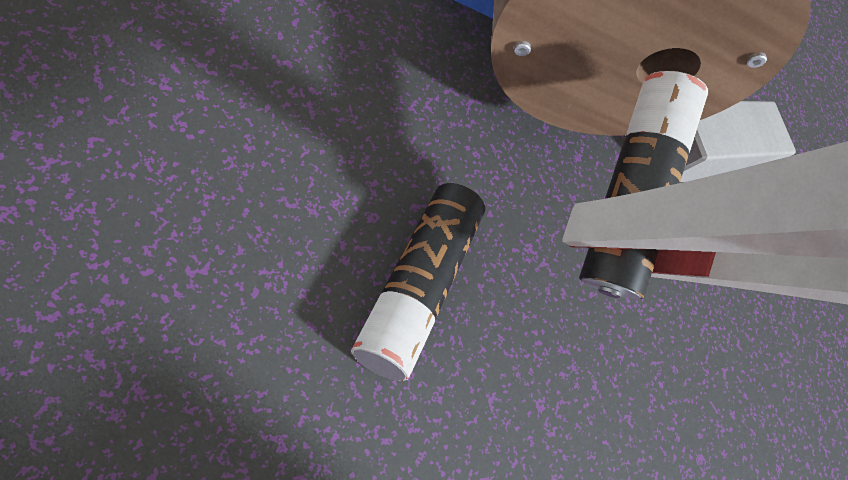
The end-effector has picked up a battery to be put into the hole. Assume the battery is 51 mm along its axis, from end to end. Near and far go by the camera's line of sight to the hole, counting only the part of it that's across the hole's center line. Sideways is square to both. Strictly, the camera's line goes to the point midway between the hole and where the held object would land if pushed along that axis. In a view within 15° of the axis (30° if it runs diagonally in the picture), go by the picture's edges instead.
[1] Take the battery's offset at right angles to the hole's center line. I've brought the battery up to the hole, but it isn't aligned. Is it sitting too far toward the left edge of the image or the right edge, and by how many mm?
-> The right edge, 1.3 mm
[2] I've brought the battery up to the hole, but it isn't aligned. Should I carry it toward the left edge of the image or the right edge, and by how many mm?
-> The left edge, 1.3 mm
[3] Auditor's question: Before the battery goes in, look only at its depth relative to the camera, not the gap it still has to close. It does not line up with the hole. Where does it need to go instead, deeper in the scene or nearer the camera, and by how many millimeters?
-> Deeper in the scene, 5.3 mm
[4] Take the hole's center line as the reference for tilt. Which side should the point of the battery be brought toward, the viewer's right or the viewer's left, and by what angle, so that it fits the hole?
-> The viewer's left, 19°
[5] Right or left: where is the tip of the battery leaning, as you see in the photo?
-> right
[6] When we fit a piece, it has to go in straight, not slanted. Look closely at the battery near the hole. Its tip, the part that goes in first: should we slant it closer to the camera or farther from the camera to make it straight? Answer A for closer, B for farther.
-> B
